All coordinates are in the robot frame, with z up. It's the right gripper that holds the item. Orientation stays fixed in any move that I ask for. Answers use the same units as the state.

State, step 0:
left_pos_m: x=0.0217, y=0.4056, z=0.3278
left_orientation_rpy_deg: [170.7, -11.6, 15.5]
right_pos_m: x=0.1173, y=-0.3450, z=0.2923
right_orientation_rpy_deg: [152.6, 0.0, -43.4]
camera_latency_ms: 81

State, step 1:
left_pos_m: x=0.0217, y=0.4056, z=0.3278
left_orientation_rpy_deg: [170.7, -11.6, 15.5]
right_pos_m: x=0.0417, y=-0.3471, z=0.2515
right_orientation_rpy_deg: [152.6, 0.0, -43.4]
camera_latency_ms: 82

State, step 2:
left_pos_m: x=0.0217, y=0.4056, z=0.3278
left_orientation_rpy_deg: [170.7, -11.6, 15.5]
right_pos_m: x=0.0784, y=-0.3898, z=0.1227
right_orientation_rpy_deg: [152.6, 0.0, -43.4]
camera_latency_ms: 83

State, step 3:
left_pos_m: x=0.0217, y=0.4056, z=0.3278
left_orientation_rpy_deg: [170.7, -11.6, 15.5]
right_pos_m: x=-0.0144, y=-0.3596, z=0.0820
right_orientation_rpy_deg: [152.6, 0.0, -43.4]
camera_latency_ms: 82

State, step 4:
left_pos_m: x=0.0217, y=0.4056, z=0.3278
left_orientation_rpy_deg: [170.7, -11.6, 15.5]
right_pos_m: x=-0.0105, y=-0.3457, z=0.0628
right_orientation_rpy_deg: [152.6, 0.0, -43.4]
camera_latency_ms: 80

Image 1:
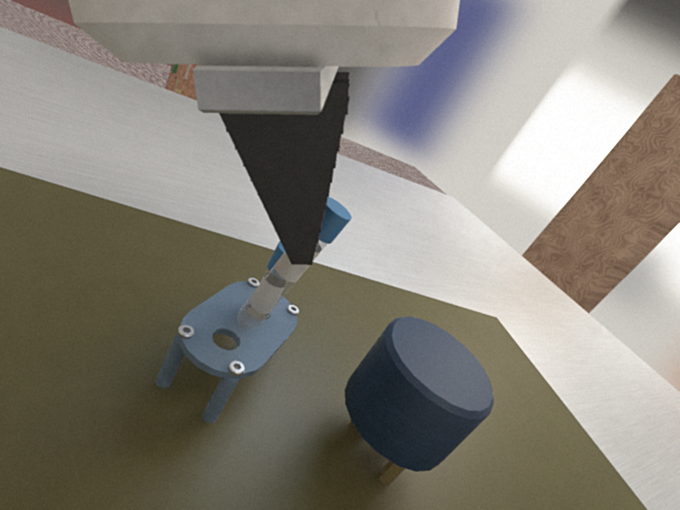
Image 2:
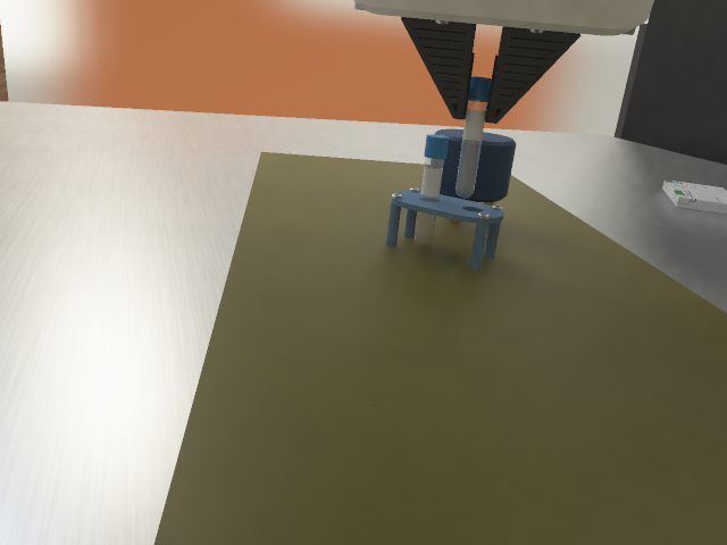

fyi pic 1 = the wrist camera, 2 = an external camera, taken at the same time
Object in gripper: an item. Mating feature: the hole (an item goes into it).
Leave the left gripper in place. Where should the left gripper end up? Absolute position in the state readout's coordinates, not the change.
x=0.0217, y=0.4056, z=0.3278
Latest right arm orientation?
[152.6, 0.0, -43.4]
